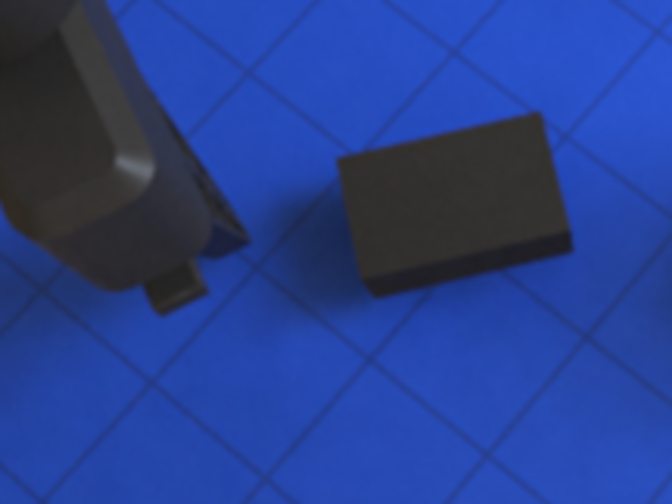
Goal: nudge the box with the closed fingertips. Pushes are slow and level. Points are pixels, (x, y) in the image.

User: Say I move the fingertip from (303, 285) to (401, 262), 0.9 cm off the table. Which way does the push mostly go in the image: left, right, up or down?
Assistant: right

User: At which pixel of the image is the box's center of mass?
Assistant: (457, 206)

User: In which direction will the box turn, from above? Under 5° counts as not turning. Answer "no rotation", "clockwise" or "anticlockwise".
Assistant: anticlockwise
